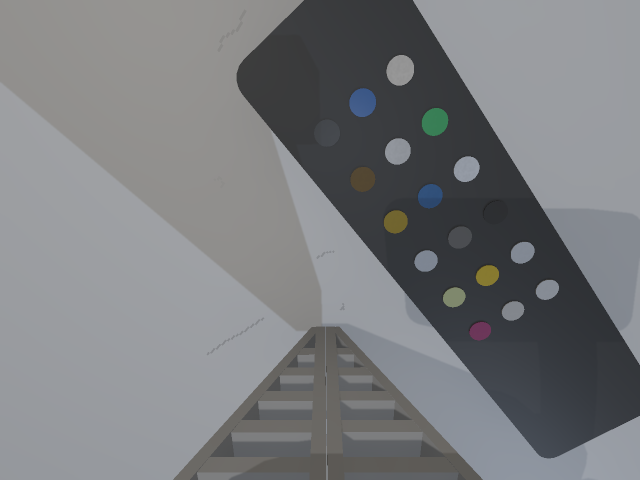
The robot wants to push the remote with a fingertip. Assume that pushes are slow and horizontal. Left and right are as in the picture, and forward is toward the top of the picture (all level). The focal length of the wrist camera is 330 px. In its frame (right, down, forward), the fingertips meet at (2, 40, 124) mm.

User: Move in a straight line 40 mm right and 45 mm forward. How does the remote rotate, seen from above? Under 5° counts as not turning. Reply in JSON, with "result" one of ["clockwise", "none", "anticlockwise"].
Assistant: {"result": "clockwise"}

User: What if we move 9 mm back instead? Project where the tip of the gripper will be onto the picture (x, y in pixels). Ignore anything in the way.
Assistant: (325, 365)
